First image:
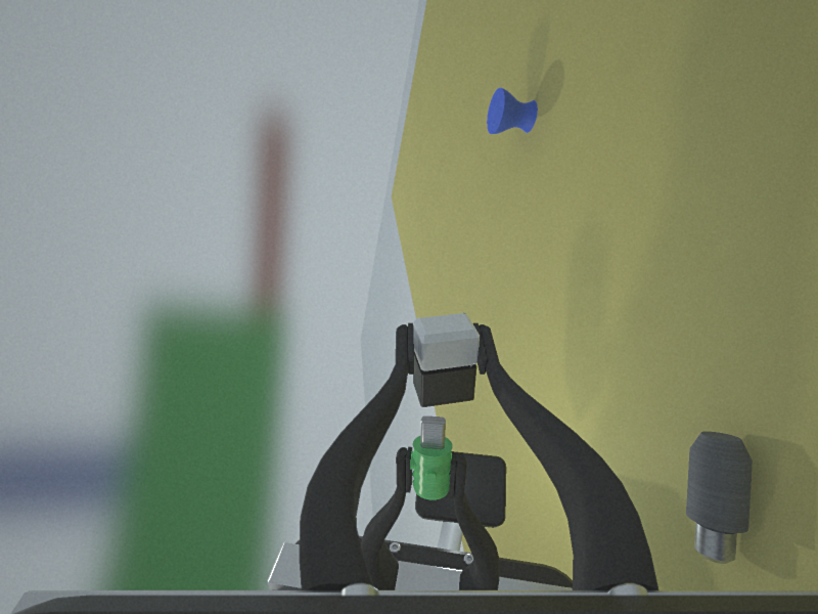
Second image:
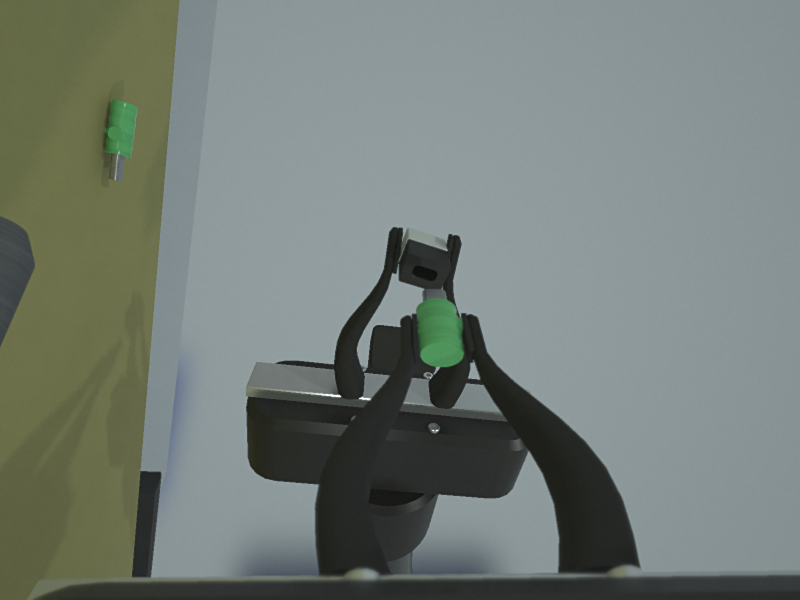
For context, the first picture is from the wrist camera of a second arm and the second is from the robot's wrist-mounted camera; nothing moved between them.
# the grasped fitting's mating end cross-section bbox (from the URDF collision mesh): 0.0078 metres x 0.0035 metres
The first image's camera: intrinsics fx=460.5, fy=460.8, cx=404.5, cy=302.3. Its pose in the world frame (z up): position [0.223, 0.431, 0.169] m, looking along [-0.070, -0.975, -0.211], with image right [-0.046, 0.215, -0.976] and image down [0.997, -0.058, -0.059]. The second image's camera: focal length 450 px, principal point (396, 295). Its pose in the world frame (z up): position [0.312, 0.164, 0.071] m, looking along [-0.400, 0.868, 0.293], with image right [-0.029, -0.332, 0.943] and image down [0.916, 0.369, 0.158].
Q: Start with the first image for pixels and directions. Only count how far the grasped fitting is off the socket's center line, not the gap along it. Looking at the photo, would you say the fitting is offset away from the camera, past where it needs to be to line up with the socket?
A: No
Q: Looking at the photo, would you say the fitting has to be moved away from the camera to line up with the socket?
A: Yes
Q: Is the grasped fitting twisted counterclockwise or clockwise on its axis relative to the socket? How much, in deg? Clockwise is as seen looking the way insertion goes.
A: Counterclockwise, 17 deg
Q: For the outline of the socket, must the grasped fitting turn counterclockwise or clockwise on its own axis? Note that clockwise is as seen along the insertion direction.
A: Clockwise
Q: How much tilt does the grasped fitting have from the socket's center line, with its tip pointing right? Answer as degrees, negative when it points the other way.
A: 0
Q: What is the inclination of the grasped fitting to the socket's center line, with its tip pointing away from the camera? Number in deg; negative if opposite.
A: 0
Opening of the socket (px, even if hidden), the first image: (443, 390)
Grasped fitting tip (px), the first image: (433, 420)
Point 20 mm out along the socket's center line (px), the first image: (440, 438)
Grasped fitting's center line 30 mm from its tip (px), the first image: (431, 484)
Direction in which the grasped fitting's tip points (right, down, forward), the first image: [-0.01, -0.87, -0.50]
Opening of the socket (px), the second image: (424, 273)
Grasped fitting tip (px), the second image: (433, 293)
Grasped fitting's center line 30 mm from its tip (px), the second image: (441, 349)
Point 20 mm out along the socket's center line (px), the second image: (427, 304)
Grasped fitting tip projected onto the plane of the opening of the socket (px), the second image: (431, 276)
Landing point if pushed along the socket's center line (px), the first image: (434, 392)
